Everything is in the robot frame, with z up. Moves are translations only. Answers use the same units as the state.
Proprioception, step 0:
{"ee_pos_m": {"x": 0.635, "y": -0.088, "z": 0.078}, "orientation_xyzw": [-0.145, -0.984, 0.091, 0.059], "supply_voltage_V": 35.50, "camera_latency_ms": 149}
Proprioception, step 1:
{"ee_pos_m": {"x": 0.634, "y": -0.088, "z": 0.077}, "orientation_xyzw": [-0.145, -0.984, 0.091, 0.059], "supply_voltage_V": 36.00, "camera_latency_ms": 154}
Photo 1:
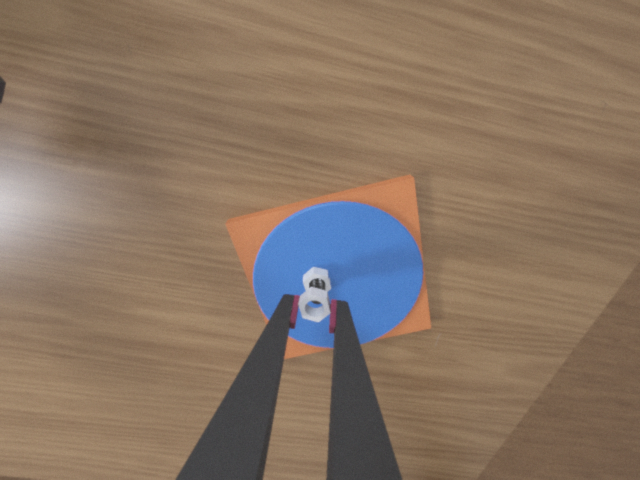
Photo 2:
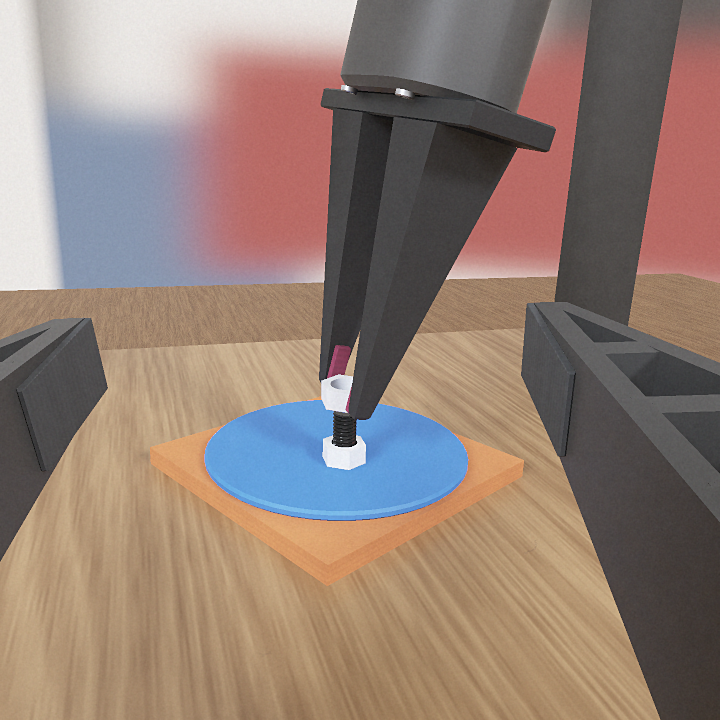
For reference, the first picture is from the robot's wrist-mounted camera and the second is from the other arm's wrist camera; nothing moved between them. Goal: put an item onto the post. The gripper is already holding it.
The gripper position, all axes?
{"x": 0.634, "y": -0.088, "z": 0.077}

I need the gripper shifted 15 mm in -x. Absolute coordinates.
{"x": 0.619, "y": -0.088, "z": 0.077}

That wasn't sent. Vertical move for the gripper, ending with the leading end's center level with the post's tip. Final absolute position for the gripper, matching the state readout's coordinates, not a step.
{"x": 0.634, "y": -0.088, "z": 0.073}
